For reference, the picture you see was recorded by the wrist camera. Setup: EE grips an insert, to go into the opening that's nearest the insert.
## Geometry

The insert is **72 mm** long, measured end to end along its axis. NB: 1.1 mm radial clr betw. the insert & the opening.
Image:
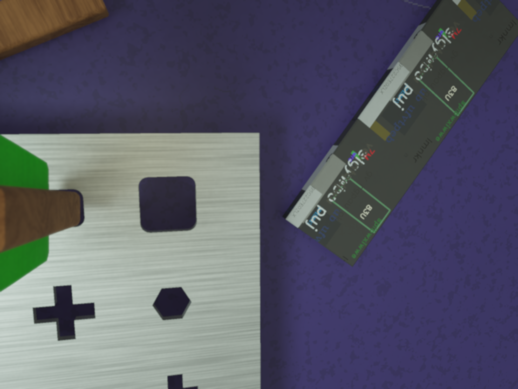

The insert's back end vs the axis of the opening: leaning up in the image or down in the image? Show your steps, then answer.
Tip at (53, 209)
30 mm back along its center line: (26, 212)
If it were straight, that would be at (22, 230)
The difference has a component of 17.9 px up in the image
At about 4.0 px/mm, that's 17.9 / 4.0 = 4.5 mm
Its back end leans asin(4.5 / 30) = 9° that way, so its tip points down in the image
Final answer: Up
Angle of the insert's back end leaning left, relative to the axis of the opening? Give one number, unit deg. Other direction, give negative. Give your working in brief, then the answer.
Tip at (53, 209)
30 mm back along its center line: (26, 212)
If it were straight, that would be at (22, 230)
The difference has a component of 4.6 px right
At about 4.43 px/mm, that's 4.6 / 4.43 = 1.0 mm
Its back end leans asin(1.0 / 30) = 2° that way, so its tip points left
Final answer: -2
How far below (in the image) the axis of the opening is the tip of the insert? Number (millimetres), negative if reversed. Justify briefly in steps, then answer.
Tip at (53, 209), opening at (56, 208)
Gap along the axis ≈ 10.5 mm
Pushed straight in, it lands at (61, 203)
Its miss has a component of 5.0 px up in the image
Scale that way ≈ 2.92 px/mm
Offset = 5.0 / 2.92 = 1.7 mm
Final answer: -1.7
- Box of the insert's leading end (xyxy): [28, 193, 78, 224]
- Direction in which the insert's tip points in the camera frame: [-0.24, 0.00, 0.97]
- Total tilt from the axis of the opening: 9 degrees
